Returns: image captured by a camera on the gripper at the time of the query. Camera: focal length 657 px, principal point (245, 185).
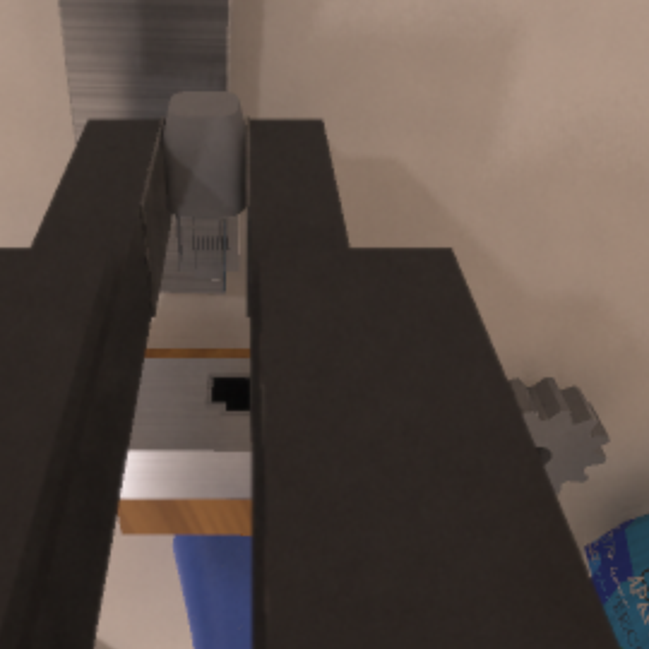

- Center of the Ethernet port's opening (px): (238, 390)
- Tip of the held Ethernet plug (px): (210, 262)
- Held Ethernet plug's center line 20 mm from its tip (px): (206, 177)
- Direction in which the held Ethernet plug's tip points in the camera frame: [0.00, 0.84, 0.54]
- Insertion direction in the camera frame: [0.00, 0.84, 0.54]
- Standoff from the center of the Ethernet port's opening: 34.1 mm
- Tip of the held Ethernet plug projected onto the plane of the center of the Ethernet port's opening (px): (214, 378)

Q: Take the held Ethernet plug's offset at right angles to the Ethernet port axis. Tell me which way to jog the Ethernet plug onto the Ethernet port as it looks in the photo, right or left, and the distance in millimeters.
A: Right, 5.4 millimeters

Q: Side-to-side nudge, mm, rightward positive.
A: 5.4 mm

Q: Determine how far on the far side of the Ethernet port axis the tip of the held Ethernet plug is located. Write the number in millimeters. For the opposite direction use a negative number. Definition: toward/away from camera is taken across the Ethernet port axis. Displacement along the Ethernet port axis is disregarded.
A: 3.7

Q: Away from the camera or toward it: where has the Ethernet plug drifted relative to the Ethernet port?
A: Away from it
